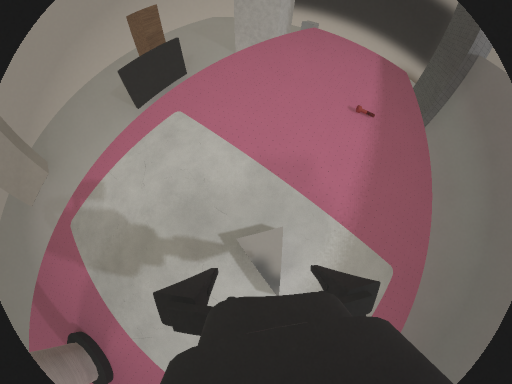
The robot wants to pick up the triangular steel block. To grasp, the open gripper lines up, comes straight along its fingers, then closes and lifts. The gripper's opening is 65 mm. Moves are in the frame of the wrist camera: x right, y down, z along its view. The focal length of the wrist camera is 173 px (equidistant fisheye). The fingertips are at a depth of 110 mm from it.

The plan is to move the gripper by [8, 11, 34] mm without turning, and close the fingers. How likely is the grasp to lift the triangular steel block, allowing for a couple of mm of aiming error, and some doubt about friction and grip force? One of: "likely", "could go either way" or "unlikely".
could go either way
